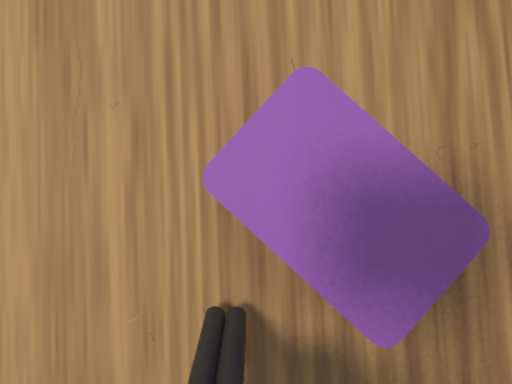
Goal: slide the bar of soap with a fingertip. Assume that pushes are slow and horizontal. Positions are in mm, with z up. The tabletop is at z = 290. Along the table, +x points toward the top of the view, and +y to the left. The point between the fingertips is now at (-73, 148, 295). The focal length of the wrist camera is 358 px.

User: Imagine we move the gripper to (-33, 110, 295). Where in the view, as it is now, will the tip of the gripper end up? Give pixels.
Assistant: (331, 207)

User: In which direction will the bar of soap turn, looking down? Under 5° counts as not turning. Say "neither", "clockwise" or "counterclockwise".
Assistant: neither

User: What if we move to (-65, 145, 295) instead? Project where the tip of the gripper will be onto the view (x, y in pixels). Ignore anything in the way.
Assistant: (233, 298)

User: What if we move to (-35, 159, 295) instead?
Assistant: (194, 214)

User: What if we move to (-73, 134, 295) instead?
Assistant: (264, 323)
